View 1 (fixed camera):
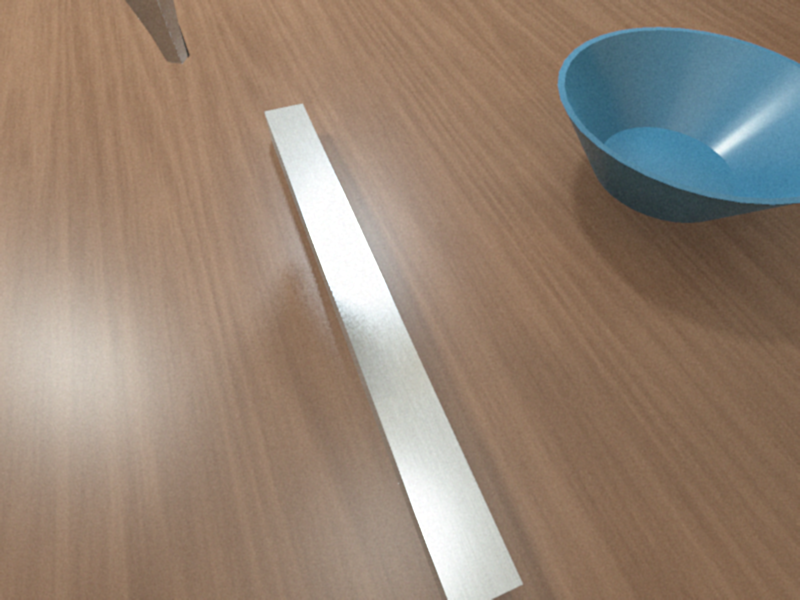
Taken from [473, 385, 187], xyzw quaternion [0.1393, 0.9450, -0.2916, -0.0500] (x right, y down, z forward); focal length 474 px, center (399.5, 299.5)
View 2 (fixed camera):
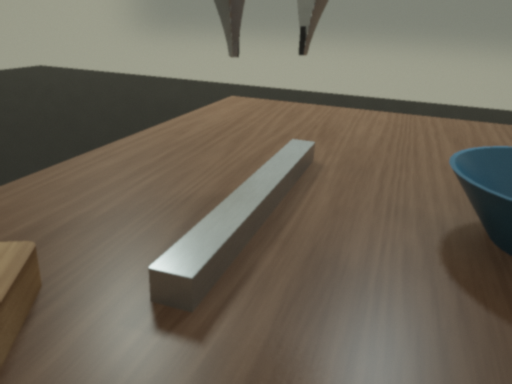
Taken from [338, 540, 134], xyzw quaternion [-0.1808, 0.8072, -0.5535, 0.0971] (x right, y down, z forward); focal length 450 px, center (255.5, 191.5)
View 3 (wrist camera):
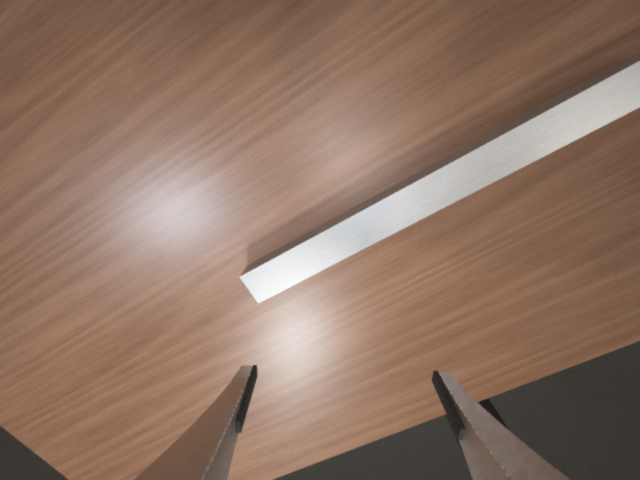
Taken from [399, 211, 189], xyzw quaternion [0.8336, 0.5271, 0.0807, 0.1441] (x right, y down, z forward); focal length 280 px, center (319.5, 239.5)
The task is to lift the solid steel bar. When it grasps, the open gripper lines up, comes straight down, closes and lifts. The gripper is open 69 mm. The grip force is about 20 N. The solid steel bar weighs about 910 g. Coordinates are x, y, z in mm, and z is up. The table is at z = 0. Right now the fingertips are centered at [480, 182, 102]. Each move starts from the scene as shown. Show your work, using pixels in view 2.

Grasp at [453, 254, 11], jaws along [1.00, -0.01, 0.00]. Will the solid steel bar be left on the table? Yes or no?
Open fingertips: [219, 185] and [305, 202]
Their height above the table: 11 mm
Way in: clear.
The fingers overlap it by 9 mm from their tips.
Width at the pads: 23 mm
Once gripped, the pads press on it about 5° from head-on.
Weight: about 910 g
Center of mass: [260, 195], 1 mm horizontally from the middle of where it's gripped
The pads can hold that.
Answer: No

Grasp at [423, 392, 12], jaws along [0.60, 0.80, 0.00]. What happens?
Open fingertips: [124, 324] and [268, 283]
Their height above the table: 12 mm
Way in: clear.
Between the pads: nothing. They close 8 mm to the side of it.
Answer: The fingers miss it, and close on air.

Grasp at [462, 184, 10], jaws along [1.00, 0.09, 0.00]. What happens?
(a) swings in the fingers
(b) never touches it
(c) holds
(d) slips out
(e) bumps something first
Open fingertips: [245, 161] and [321, 172]
Their height above the table: 10 mm
Way in: clear.
The fingers overlap it by 9 mm from their tips.
Width at the pads: 22 mm
Once gripped, the pads press on it head-on.
Weight: about 910 g
Center of mass: [260, 195], 72 mm horizontally from the middle of where it's gripped
That's more twist than the pads can resist.
Answer: a

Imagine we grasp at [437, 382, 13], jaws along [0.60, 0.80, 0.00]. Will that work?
Open fingertips: [114, 299] and [251, 265]
Their height above the table: 13 mm
Way in: clear.
The fingers overlap it by 6 mm from their tips.
They meet a corner or a slope.
That's too steep for friction to hold.
Answer: No.

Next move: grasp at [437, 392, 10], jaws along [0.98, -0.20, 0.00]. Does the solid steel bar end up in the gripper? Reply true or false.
Open fingertips: [126, 272] and [234, 328]
Their height above the table: 10 mm
Way in: clear.
The fingers overlap it by 9 mm from their tips.
They only catch its edge, so the first finger pushes it aside.
Answer: false
